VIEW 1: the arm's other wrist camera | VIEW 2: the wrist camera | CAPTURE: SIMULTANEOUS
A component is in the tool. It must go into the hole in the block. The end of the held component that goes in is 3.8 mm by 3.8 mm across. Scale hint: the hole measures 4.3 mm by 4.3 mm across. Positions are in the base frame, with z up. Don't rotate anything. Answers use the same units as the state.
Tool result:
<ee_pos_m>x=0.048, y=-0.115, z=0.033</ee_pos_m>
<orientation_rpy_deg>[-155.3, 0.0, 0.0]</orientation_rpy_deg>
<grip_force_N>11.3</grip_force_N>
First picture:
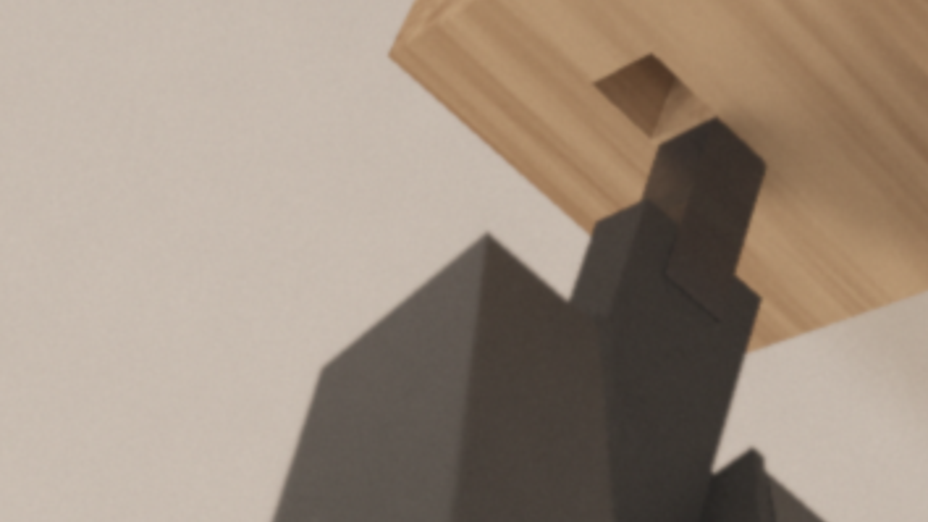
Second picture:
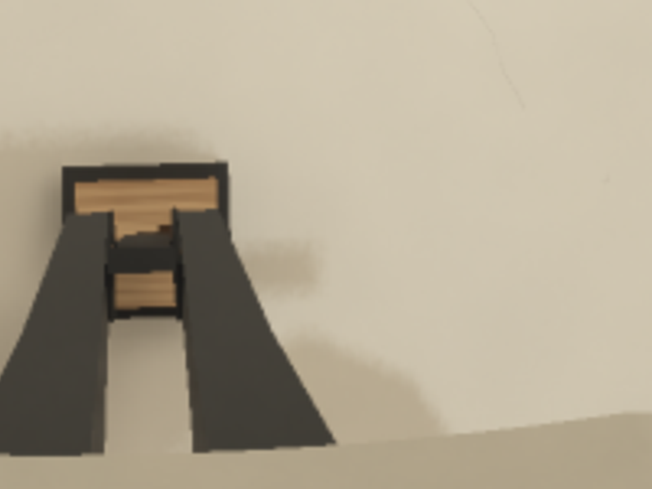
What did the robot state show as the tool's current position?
x=0.048, y=-0.115, z=0.033
